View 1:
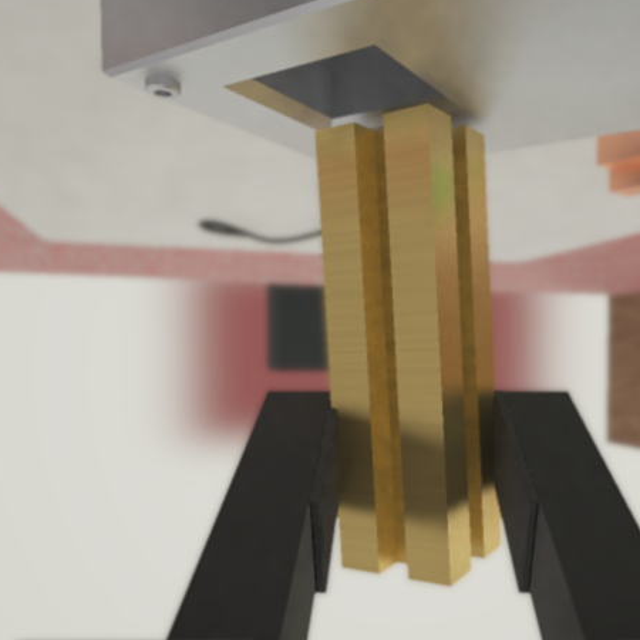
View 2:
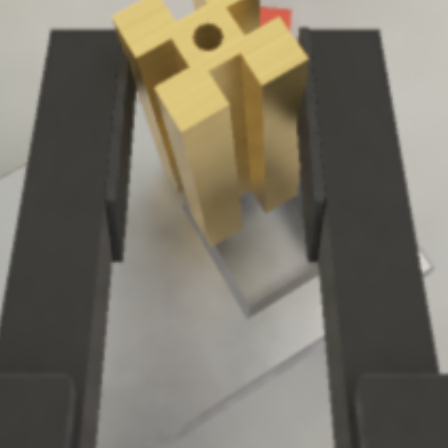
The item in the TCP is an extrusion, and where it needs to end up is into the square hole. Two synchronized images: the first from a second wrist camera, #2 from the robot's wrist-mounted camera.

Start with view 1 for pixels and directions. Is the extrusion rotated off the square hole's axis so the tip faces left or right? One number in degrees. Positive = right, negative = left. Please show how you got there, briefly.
Tip at [402, 133]
50 mm back along its center line: [417, 439]
If it were straight, that would be at [402, 441]
The difference has a component of 16.2 px right
At about 6.03 px/mm, that's 16.2 / 6.03 = 2.7 mm
Its rear end leans asin(2.7 / 50) = 3° that way, so its tip points left
Answer: -3
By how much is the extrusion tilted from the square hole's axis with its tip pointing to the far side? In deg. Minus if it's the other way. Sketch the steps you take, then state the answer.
If it were straight, the extrusion would be seen about 72° from end-on
It's seen about 74° from end-on
Its rear end leans 74 - 72 = 2° to the far side, so its tip points to the near side
Answer: -2
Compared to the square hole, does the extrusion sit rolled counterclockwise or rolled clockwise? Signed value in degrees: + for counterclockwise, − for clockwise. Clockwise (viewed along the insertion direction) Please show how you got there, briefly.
Across its tip, its midline runs from [351, 144] to [458, 120]
Matched to the square hole, that would run from [351, 144] to [458, 120]
So it's rolled about 0°
Answer: 0
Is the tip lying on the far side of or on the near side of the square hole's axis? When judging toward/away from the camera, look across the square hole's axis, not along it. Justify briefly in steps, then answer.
Tip at [402, 133], square hole at [348, 98]
Gap along the axis ≈ 2.0 mm
Pushed straight in, it lands at [402, 120]
Its miss has a component of 21.6 px to the far side
Scale that way ≈ 2.33 px/mm
Offset = 21.6 / 2.33 = 9.3 mm
Answer: far side
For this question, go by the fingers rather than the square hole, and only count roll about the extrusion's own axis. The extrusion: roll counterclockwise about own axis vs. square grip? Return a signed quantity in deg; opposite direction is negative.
31
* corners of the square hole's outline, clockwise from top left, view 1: [242, 88], [369, 54], [446, 108], [332, 131]
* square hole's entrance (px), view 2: [268, 228]
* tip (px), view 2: [228, 178]
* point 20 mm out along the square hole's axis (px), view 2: [273, 205]
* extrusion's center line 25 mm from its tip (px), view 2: [222, 139]
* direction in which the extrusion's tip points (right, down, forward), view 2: [0.05, 0.46, 0.89]
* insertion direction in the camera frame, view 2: [0.00, 0.43, 0.90]
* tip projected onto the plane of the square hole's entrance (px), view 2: [228, 181]
